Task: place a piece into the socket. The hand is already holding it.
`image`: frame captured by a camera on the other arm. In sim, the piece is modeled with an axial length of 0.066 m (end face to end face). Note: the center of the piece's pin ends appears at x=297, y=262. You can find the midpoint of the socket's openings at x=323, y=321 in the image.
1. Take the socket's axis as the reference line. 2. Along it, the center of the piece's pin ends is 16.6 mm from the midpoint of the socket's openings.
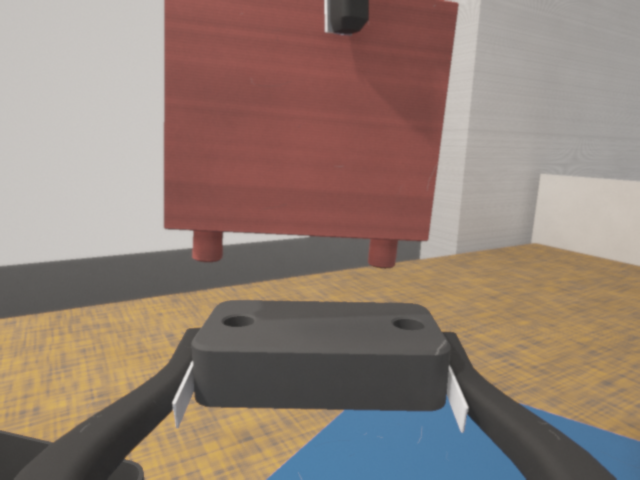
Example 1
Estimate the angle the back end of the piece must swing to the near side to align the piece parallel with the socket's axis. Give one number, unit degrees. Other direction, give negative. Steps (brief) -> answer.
Leading end at x=297, y=262
50 mm back along its center line: x=310, y=63
If it were straight, that would be at x=297, y=62
The difference has a component of 0.6 px to the far side
At about 0.7 px/mm, that's 0.6 / 0.7 = 0.9 mm
Its back end leans asin(0.9 / 50) = 1° that way, so its leading end points to the near side
Final answer: 1

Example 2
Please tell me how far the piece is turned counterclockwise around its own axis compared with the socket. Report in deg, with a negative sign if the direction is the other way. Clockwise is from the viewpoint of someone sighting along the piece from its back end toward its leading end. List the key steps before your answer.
Across its leading end, its midline runs from x=193, y=258 to x=394, y=266
Matched to the socket, that would run from x=196, y=254 to x=397, y=270
So it's rolled about 9° counterclockwise
Final answer: 9

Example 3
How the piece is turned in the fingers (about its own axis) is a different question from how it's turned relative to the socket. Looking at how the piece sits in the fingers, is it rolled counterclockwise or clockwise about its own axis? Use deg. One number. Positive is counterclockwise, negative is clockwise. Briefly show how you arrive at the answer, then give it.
Across its leading end, its midline runs from x=193, y=258 to x=394, y=266
Square in the fingers, that would run from x=200, y=272 to x=371, y=254
So it's rolled about 28° clockwise
Final answer: -28

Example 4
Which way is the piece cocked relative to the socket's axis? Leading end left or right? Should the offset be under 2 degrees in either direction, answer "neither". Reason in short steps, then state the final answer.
Leading end at x=297, y=262
50 mm back along its center line: x=310, y=63
If it were straight, that would be at x=297, y=62
The difference has a component of 12.6 px right
At about 4.13 px/mm, that's 12.6 / 4.13 = 3.1 mm
Its back end leans asin(3.1 / 50) = 4° that way, so its leading end points left
Final answer: Left
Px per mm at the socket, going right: 3.6
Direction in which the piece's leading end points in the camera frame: [-0.08, 0.97, 0.21]
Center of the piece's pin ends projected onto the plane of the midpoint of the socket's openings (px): x=297, y=320
